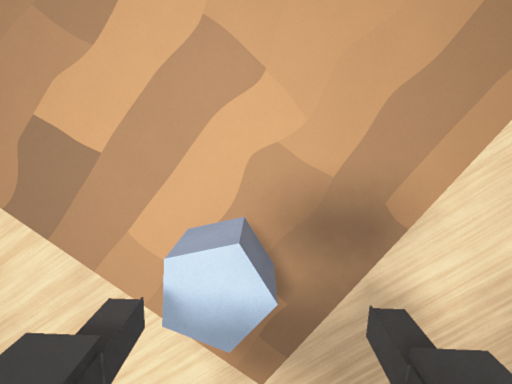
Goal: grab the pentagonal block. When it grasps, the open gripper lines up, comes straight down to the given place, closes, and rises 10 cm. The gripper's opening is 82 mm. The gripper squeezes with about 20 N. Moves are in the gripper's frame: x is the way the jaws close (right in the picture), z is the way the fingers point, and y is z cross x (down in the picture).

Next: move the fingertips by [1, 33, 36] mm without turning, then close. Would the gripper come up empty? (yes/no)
yes

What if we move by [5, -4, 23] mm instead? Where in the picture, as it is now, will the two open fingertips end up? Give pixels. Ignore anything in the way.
[176, 273] and [360, 280]

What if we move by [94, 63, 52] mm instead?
[345, 361] and [486, 367]
